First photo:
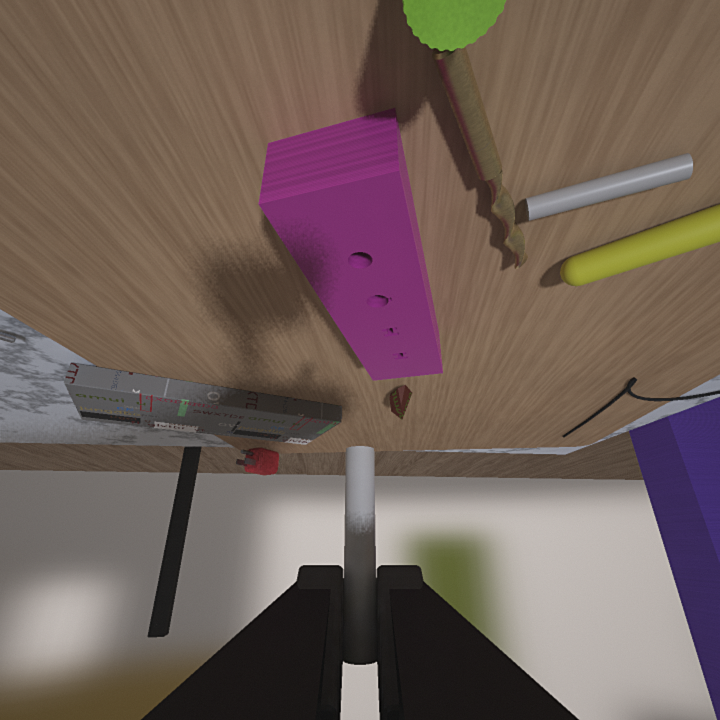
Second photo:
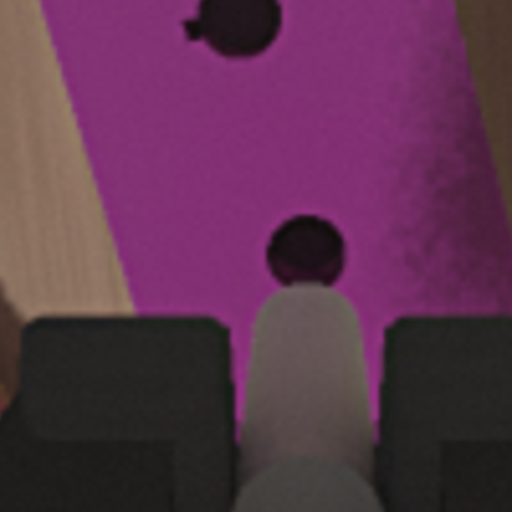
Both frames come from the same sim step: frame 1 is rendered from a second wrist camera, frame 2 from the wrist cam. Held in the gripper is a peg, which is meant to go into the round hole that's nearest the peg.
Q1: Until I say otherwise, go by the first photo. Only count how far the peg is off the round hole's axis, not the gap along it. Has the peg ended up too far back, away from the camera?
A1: Yes

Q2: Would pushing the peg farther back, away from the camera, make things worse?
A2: Yes

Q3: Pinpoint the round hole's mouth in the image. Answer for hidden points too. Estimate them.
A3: [360, 260]

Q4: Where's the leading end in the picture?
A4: [360, 449]

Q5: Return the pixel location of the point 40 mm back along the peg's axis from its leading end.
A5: [360, 632]

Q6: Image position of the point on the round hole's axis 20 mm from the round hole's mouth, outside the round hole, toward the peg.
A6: [360, 313]

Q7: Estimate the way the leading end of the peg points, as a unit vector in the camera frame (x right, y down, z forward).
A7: [0.00, -0.90, 0.43]

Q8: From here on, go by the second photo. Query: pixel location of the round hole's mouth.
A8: [306, 254]

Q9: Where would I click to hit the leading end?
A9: [307, 336]

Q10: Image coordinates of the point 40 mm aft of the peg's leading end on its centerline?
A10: [307, 501]

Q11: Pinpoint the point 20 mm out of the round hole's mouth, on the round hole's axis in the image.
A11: [306, 292]

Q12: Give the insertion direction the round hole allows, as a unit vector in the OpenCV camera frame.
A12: [0.00, -0.27, 0.96]

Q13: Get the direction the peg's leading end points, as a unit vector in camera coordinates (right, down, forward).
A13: [0.00, -0.27, 0.96]

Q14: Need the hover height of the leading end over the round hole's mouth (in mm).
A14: 59.3 mm

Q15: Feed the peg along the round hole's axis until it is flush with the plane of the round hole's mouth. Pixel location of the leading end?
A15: [307, 210]

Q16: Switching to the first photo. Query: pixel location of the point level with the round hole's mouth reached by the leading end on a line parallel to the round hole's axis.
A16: [360, 269]
